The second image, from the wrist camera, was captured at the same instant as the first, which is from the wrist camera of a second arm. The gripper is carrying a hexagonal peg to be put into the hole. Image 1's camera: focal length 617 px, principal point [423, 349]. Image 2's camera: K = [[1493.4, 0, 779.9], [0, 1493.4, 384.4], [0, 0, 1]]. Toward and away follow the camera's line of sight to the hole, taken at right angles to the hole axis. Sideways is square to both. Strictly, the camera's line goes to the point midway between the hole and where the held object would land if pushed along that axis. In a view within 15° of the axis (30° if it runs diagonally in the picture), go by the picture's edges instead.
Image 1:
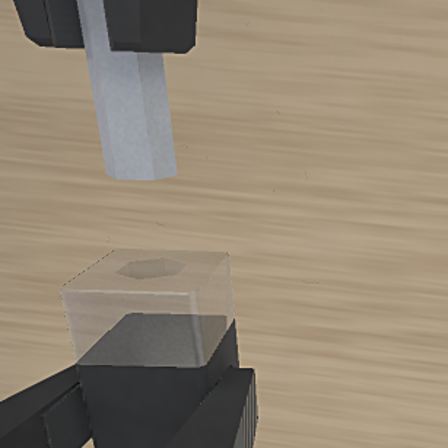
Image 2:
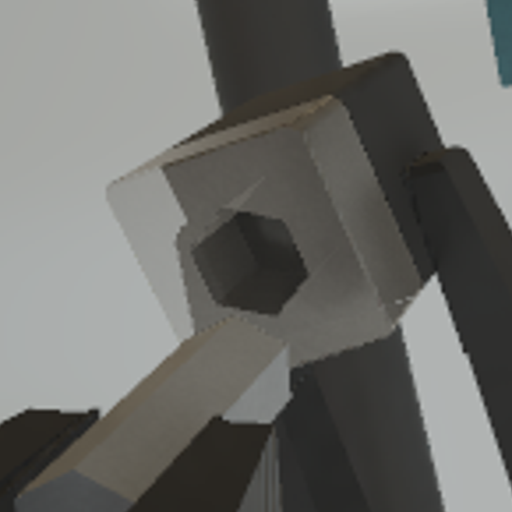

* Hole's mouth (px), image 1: [152, 268]
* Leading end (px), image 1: [142, 174]
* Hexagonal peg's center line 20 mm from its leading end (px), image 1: [124, 54]
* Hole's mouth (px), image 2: [249, 263]
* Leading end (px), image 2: [239, 368]
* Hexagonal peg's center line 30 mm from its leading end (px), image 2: [119, 495]
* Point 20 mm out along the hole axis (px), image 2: [184, 321]
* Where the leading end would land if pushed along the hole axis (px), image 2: [299, 305]
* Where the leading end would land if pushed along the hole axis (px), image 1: [157, 279]

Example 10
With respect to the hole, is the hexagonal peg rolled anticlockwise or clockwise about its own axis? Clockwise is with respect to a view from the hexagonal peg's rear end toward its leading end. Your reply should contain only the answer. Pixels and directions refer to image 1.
Clockwise

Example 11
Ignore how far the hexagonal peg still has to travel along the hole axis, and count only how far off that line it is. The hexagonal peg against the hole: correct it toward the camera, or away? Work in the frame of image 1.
away
